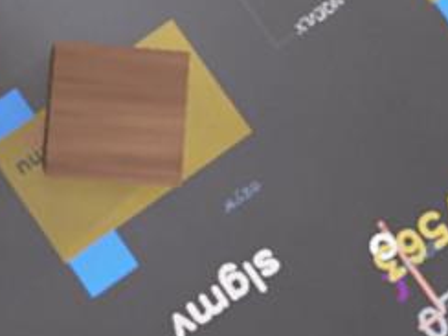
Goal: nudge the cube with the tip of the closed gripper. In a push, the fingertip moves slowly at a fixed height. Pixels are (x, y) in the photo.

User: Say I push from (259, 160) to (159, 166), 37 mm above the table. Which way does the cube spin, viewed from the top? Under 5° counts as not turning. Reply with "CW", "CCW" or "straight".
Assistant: CW
